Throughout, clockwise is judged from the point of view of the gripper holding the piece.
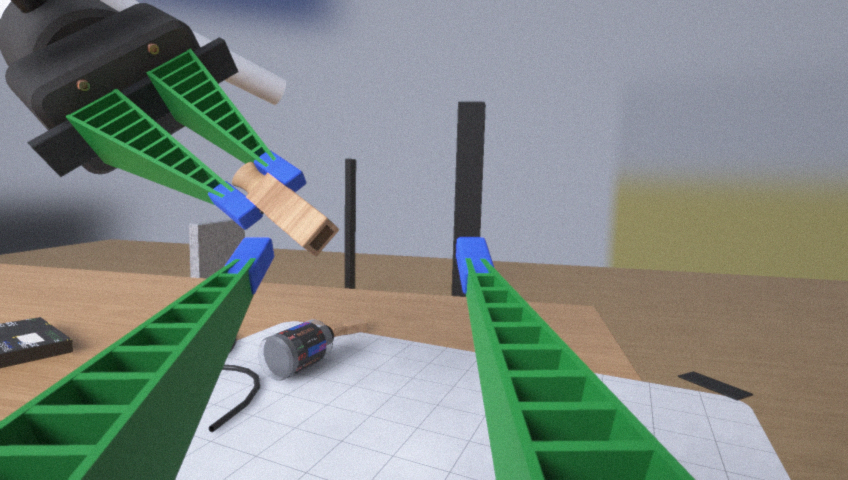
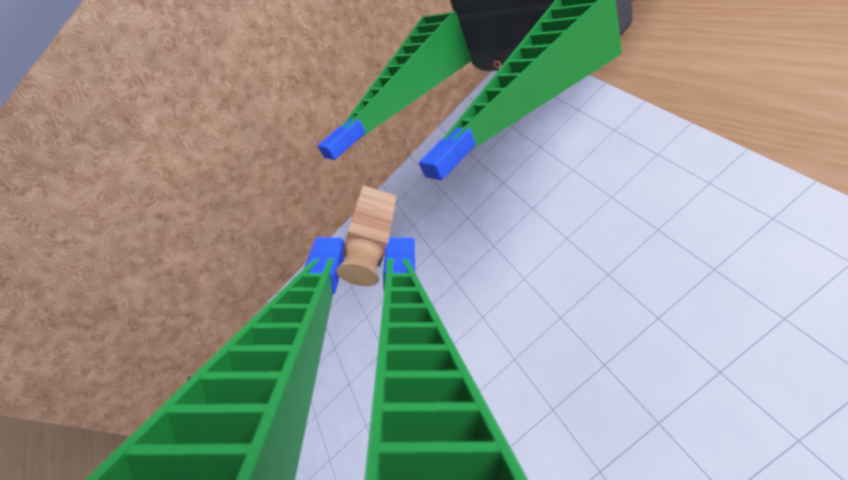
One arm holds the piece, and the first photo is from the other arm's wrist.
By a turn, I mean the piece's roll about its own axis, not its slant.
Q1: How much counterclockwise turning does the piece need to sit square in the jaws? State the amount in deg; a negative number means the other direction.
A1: 17.1
